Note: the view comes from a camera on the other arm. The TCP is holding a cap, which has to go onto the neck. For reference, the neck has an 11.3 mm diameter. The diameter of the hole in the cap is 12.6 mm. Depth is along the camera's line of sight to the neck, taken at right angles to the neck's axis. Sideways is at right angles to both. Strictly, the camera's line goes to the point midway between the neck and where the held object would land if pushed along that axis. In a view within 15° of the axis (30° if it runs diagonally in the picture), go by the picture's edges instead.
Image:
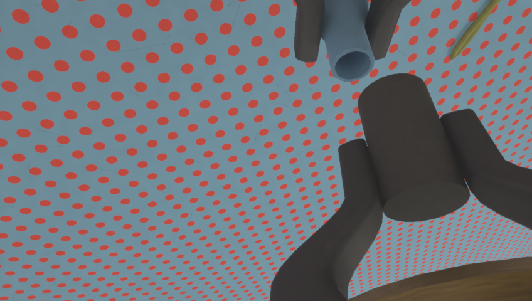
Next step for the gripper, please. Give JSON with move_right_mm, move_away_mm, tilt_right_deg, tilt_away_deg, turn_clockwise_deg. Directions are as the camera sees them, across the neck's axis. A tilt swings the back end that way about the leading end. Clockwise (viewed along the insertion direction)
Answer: {"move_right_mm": -6.8, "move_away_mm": -7.7, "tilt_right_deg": 1, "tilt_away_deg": -1, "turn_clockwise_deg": 0}
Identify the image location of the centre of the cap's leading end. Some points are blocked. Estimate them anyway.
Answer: (391, 97)
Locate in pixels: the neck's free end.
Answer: (352, 65)
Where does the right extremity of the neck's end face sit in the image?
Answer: (374, 58)
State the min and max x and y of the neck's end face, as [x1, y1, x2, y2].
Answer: [331, 48, 374, 82]
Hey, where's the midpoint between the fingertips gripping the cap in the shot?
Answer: (403, 136)
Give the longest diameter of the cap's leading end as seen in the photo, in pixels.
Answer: 71
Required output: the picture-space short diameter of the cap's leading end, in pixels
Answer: 44
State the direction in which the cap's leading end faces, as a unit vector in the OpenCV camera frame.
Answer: [-0.03, -0.81, 0.59]
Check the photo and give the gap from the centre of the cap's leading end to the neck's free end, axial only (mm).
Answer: 7.9
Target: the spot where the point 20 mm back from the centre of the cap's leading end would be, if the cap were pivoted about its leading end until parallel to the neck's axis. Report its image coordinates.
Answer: (412, 160)
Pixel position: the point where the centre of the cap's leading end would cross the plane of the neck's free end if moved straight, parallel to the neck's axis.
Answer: (384, 77)
